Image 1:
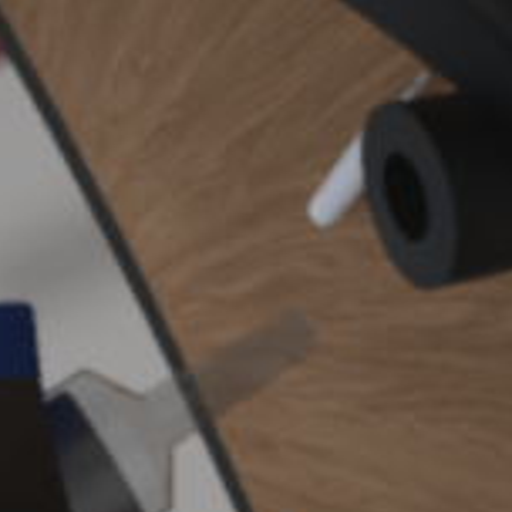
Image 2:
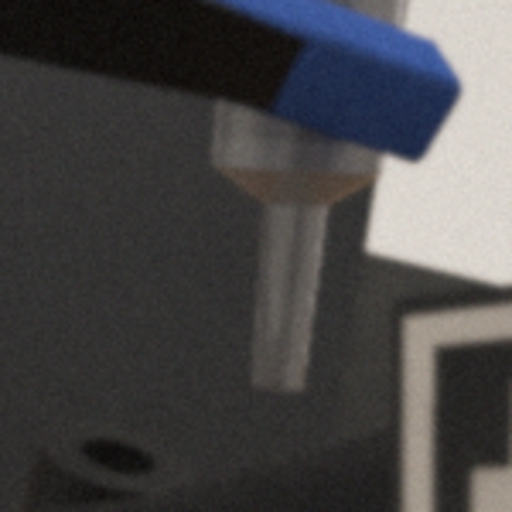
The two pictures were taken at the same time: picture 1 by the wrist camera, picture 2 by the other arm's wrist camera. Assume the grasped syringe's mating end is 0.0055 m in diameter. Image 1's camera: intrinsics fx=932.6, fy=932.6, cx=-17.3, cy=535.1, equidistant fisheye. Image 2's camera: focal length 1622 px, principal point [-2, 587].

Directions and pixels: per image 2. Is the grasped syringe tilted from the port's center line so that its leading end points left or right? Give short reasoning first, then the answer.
Leading end at [277, 386]
20 mm back along its center line: [298, 159]
If it were straight, that would be at [347, 172]
The difference has a component of 49.8 px left
At about 11.65 px/mm, that's 49.8 / 11.65 = 4.3 mm
Its rear end leans asin(4.3 / 20) = 12° that way, so its leading end points right
So: Right

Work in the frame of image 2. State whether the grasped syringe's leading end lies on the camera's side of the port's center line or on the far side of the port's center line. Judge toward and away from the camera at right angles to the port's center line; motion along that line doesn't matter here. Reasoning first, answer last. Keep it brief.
Image 2: leading end at [277, 386], port at [117, 456]
Image 1: leading end at [303, 329], port at [405, 197]
Let g be the gap along the axis, d the offset away from image 2's camera, and s the offset to the right in image 2
s ≈ 11.0 mm
In image 2 it looks 10.0 mm out along the axis: 0.92 g + 0.38 d - 0.02 s = 10.0
In image 1 it looks 9.7 mm across the axis (down is positive): 0.71 d - 0.71 s = 9.7
Solving: g = 0.9 mm, d = 24.7 mm
So: Far side

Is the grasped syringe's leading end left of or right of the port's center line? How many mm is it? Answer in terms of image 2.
Right, 11.0 mm

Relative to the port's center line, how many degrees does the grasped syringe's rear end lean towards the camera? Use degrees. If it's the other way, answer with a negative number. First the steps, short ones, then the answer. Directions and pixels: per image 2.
If it were straight, the grasped syringe would be seen about 71° from end-on
It's seen about 81° from end-on
Its rear end leans 81 - 71 = 10° away from the camera, so its leading end points towards the camera
So: -10
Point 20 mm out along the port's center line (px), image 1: [112, 266]
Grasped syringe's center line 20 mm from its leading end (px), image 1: [120, 443]
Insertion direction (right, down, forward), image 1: [0.96, -0.27, -0.07]
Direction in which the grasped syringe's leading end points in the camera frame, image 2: [-0.05, 0.96, 0.28]
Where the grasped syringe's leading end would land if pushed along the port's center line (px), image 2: [274, 394]
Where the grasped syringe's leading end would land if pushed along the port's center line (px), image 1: [311, 327]

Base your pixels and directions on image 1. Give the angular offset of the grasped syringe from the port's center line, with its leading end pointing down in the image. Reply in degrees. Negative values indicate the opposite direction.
-16
